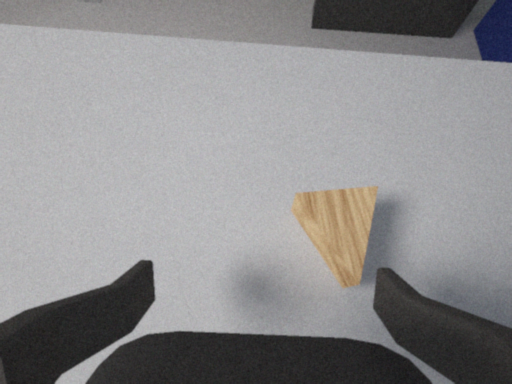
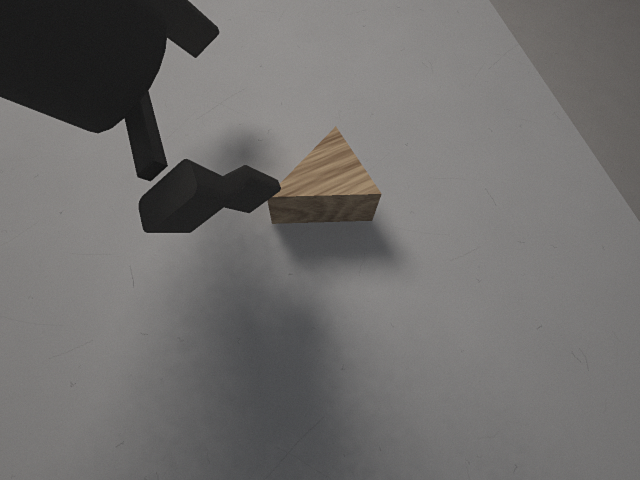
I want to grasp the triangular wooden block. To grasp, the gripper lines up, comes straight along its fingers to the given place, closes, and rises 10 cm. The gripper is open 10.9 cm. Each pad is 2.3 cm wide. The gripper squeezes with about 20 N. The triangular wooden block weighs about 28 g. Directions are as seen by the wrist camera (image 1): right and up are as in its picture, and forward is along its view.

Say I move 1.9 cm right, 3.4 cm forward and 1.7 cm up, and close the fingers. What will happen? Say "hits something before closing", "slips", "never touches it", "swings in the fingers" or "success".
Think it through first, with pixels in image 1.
Open fingertips: (205, 236) and (379, 241)
Their height above the table: 2.0 cm
Way in: clear.
The fingers overlap it by 2.3 cm from their tips.
Width at the pads: 3.0 cm
Once gripped, the pads press on it about 25° from head-on.
Weight: about 28 g
Center of mass: (336, 225)
The pads can hold that.
Answer: success

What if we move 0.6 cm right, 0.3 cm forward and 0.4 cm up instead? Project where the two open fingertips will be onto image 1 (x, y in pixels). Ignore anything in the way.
(168, 271) and (384, 279)

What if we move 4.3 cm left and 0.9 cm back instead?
(54, 287) and (288, 296)
